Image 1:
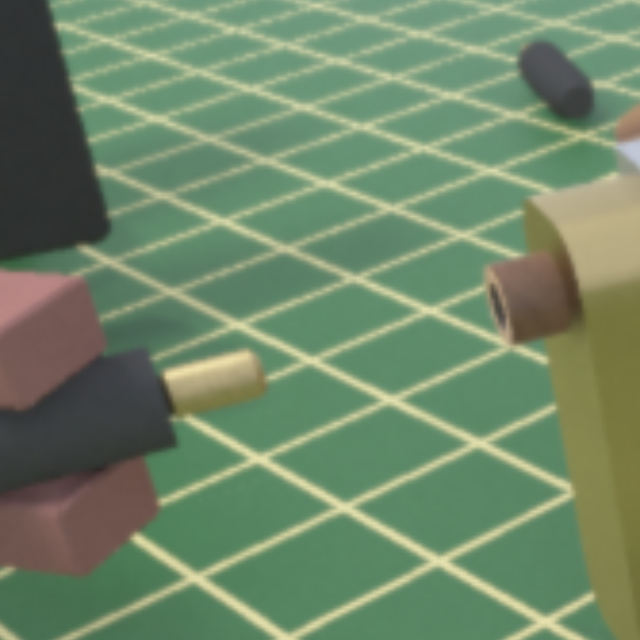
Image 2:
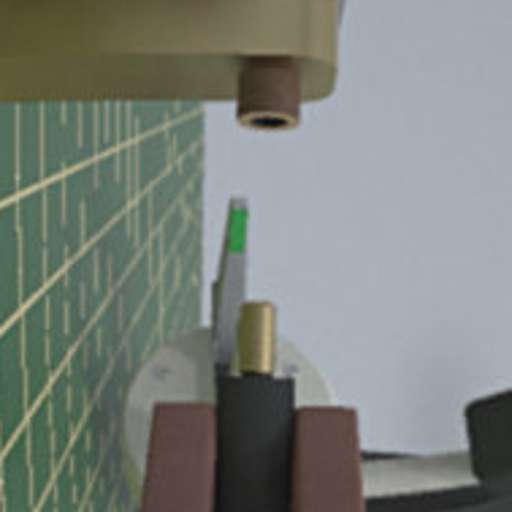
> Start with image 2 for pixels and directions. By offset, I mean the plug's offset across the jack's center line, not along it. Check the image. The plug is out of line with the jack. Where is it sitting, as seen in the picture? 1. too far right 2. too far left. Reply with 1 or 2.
2

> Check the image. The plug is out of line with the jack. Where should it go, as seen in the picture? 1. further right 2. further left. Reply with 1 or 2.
1

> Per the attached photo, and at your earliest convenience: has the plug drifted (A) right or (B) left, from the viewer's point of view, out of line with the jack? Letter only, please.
B
